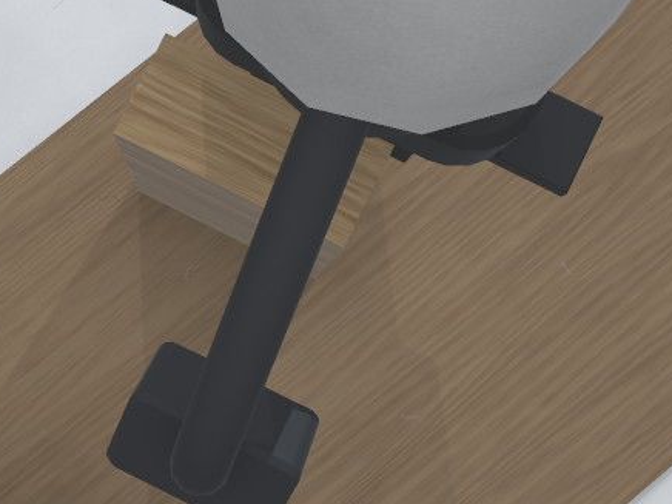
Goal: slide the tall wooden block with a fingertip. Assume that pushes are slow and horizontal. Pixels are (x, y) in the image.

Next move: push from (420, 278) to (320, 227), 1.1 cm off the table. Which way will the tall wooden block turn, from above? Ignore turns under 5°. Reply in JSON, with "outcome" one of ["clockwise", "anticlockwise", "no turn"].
{"outcome": "no turn"}
